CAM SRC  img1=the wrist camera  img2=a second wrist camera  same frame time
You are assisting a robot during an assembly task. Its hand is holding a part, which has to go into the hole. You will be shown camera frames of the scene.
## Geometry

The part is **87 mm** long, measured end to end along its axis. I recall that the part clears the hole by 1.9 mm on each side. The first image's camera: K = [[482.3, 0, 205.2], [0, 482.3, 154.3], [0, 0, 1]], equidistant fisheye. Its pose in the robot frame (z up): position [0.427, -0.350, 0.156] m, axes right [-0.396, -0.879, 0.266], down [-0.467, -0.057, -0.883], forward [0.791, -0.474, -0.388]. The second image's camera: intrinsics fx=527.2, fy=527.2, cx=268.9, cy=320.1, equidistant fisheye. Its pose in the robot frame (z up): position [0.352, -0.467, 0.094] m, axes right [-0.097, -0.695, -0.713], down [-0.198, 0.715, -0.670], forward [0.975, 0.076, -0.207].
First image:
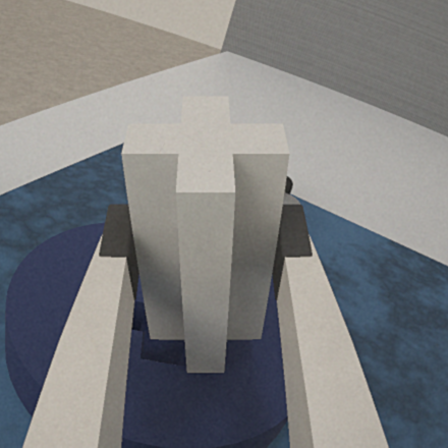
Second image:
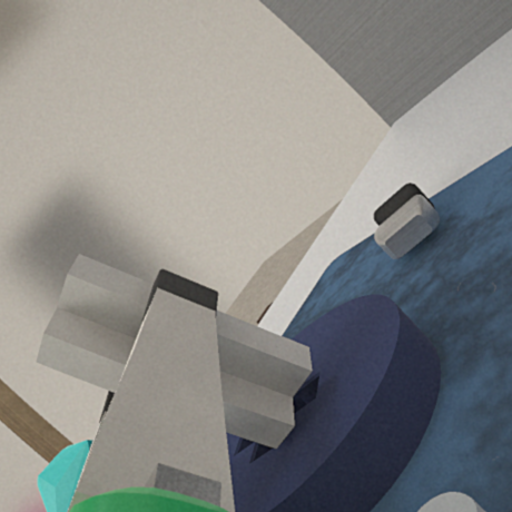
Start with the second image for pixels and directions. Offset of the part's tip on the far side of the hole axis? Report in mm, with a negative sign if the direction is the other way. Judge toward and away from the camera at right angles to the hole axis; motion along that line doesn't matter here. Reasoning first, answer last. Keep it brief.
The second image: leading end at [283, 396], hole at [276, 414]
The first image: leading end at [205, 325], hole at [167, 319]
Let g be the gap along the axis, d the offset away from the second image's camera, and s the offset downward in the second image
s ≈ -7.1 mm
In the second image it looks 2.6 mm out along the axis: 0.94 g + 0.33 d + 0.01 s = 2.6
In the first image it looks 14.3 mm across the axis (right is positive): -0.69 d - 0.73 s = 14.3
Solving: g = 7.5 mm, d = -13.2 mm
So: -13.2

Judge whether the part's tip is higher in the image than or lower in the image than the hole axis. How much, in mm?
Higher, 7.1 mm

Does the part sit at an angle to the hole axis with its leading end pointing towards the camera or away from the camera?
Away

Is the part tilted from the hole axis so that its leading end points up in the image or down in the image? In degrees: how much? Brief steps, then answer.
Leading end at [283, 396]
50 mm back along its center line: [156, 349]
If it were straight, that would be at [182, 305]
The difference has a component of 50.0 px down in the image
At about 2.85 px/mm, that's 50.0 / 2.85 = 17.5 mm
Its back end leans asin(17.5 / 50) = 20° that way, so its leading end points up in the image
So: Up, 20°
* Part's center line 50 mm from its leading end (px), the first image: [205, 237]
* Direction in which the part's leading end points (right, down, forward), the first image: [0.00, 0.79, 0.61]
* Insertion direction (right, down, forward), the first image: [-0.27, 0.88, 0.39]
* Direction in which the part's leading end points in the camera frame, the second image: [0.89, 0.36, 0.28]
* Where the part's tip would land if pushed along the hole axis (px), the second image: [297, 409]
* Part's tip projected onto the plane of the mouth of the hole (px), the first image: [200, 338]

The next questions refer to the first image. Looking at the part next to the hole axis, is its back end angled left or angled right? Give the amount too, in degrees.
Left, 12°
